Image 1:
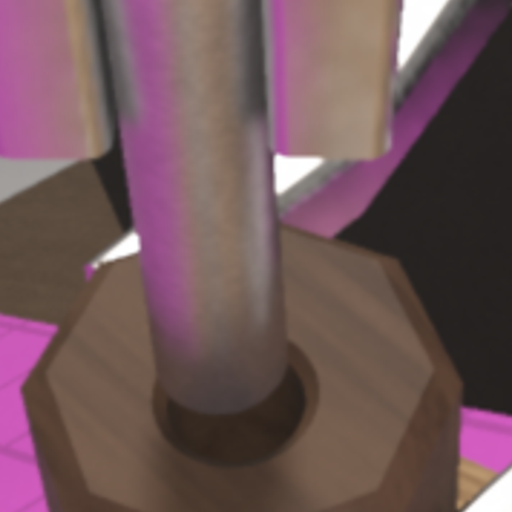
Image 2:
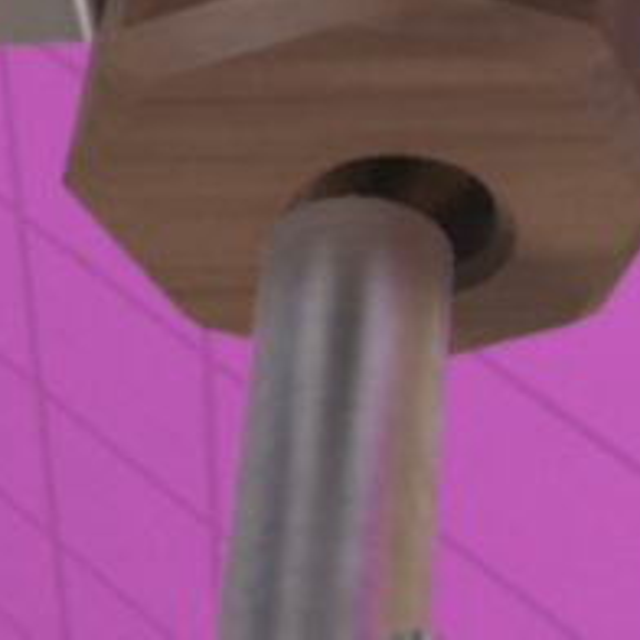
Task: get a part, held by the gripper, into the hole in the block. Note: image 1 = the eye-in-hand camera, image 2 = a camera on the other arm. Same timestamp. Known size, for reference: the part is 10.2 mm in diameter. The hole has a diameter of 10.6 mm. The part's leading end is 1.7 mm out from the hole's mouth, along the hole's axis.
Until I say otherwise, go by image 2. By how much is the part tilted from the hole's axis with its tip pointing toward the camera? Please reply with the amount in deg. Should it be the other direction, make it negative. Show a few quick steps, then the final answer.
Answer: If it were straight, the part would be seen about 52° from end-on
It's seen about 52° from end-on
Its back end leans 52 - 52 = 0°
So: 0
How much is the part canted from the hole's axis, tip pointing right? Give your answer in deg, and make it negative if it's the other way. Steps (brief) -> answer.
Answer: Tip at [359, 248]
20 mm back along its center line: [327, 581]
If it were straight, that would be at [326, 581]
The difference has a component of 1.0 px right
At about 21.11 px/mm, that's 1.0 / 21.11 = 0.0 mm
Its back end leans asin(0.0 / 20) = 0° that way
So: 0
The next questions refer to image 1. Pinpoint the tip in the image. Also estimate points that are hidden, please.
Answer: [222, 361]
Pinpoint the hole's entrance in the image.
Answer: [235, 394]
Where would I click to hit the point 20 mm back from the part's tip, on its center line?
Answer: [204, 197]
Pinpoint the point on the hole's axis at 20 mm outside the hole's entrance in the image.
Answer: [220, 232]
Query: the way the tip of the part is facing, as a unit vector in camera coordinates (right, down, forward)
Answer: [-0.02, 0.69, 0.72]
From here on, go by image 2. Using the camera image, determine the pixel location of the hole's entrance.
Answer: [400, 230]
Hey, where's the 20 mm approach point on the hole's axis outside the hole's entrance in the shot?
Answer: [373, 556]
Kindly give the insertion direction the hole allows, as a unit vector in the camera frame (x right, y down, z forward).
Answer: [-0.02, -0.68, 0.74]
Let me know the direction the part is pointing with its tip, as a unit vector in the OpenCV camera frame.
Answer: [-0.02, -0.68, 0.73]
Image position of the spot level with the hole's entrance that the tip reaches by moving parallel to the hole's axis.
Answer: [361, 223]
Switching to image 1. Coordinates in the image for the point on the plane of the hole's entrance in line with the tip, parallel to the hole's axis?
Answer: [223, 374]
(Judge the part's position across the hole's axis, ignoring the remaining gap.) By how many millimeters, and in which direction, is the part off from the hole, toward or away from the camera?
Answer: 2.0 mm away from the camera
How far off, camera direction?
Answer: 2.0 mm too far from the camera.
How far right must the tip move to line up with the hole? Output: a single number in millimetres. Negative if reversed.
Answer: 0.8
